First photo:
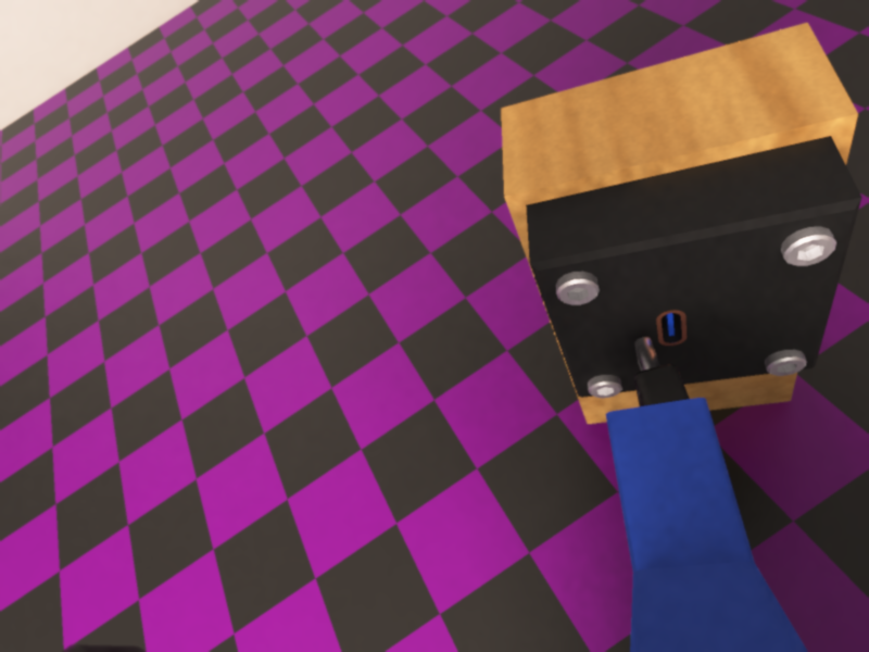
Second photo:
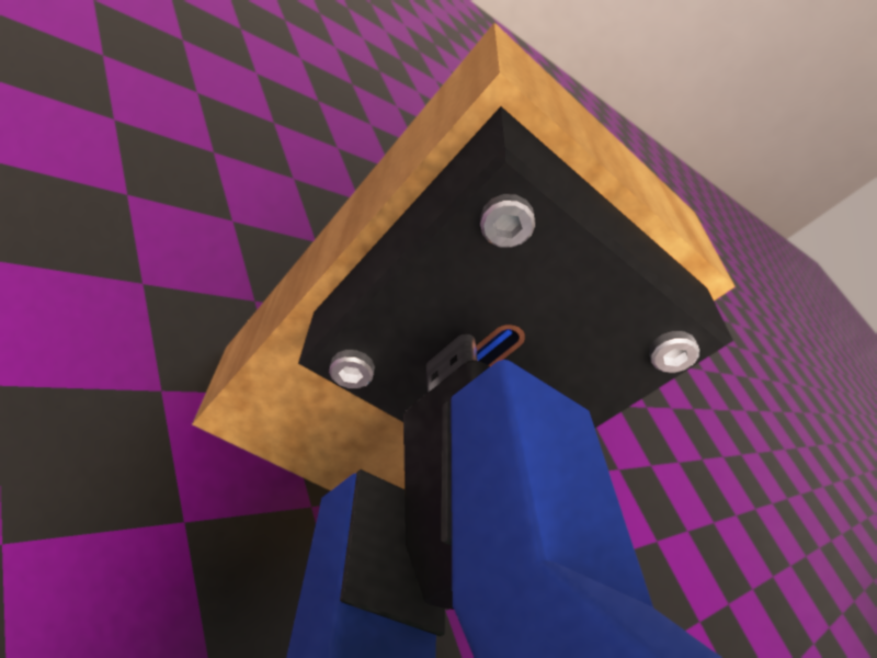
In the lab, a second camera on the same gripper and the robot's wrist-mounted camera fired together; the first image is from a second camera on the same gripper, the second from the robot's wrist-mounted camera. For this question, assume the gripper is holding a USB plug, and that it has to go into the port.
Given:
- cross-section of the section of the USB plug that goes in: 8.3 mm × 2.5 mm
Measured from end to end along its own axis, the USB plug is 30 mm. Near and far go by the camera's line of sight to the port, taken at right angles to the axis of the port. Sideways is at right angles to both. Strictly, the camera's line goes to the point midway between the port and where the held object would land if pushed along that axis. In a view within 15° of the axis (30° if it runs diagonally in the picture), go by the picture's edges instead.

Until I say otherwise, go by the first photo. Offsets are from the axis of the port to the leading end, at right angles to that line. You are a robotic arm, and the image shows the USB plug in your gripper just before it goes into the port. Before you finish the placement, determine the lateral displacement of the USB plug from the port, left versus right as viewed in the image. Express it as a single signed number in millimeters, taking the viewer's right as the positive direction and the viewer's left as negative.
-5 mm
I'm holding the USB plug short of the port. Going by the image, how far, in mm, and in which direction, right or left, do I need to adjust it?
5 mm, right
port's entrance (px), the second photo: (492, 350)
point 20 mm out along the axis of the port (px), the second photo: (497, 478)
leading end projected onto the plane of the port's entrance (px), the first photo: (642, 343)
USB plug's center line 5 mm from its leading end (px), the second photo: (452, 382)
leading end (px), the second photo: (449, 352)
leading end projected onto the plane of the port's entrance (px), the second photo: (450, 345)
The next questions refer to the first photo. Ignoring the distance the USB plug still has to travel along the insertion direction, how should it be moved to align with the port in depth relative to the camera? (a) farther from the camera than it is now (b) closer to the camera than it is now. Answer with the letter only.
b
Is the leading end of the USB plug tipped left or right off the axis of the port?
left
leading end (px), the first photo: (643, 349)
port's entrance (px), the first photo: (671, 328)
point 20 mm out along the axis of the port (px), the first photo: (698, 449)
